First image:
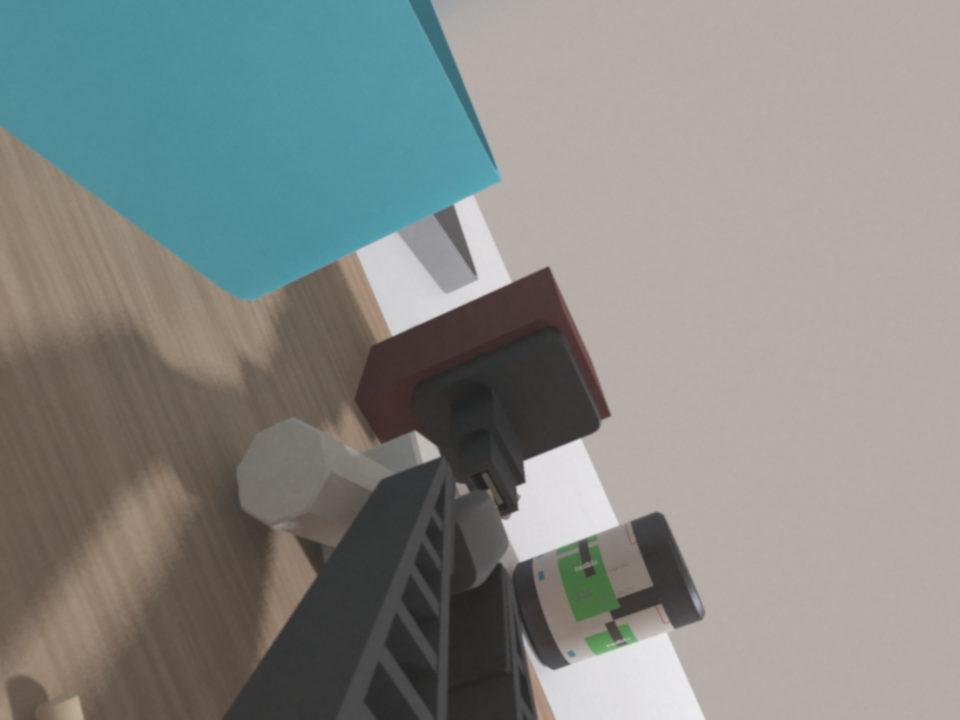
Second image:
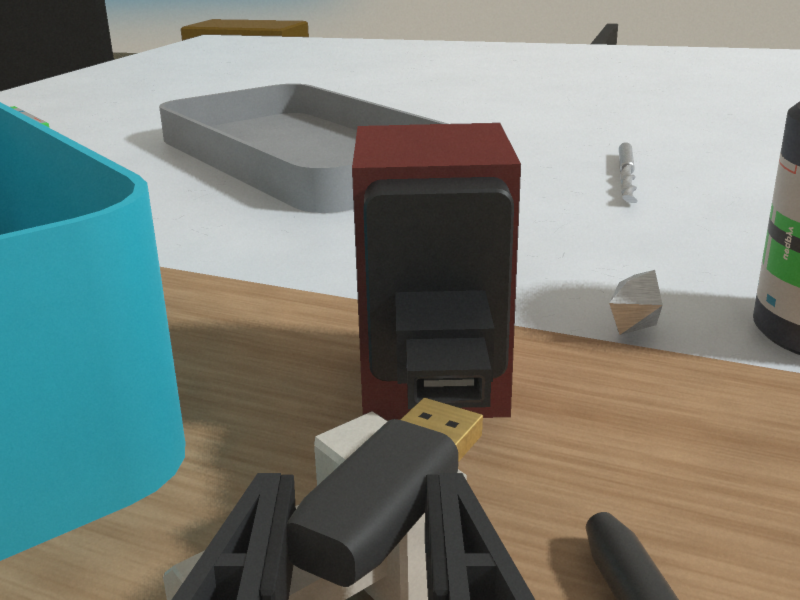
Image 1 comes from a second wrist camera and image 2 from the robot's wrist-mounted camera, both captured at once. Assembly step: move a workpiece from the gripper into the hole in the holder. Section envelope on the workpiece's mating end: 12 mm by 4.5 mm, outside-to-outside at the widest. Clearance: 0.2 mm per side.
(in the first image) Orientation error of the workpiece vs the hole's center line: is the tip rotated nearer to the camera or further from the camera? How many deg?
29 deg further
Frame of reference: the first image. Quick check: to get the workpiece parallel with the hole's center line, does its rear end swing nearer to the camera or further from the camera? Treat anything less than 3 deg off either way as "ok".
further
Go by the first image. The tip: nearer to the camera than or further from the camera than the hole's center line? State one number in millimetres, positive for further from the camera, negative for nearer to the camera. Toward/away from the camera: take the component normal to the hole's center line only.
0.0
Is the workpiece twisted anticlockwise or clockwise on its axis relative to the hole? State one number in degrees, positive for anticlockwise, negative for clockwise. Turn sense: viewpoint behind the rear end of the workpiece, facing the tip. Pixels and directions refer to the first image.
-1
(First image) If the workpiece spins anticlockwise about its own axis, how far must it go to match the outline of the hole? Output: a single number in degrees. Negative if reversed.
+1
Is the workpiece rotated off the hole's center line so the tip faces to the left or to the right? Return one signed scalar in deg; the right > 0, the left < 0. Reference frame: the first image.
+10
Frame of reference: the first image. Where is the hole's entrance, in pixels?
[489, 492]
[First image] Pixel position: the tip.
[490, 516]
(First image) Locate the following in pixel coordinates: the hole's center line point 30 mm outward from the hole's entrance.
[492, 580]
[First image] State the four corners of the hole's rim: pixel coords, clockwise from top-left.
[468, 476], [487, 468], [509, 507], [490, 515]
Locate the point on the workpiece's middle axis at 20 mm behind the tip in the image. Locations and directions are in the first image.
[473, 532]
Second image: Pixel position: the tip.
[452, 416]
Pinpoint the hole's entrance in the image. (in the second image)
[449, 389]
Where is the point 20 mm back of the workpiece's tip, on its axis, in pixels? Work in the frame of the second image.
[398, 472]
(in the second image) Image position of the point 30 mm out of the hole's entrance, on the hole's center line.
[461, 486]
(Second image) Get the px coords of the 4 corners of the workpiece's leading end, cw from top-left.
[423, 396], [483, 414], [482, 435], [423, 417]
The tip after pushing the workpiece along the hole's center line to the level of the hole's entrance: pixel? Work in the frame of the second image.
[449, 389]
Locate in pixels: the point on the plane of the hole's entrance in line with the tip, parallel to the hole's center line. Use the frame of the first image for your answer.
[489, 492]
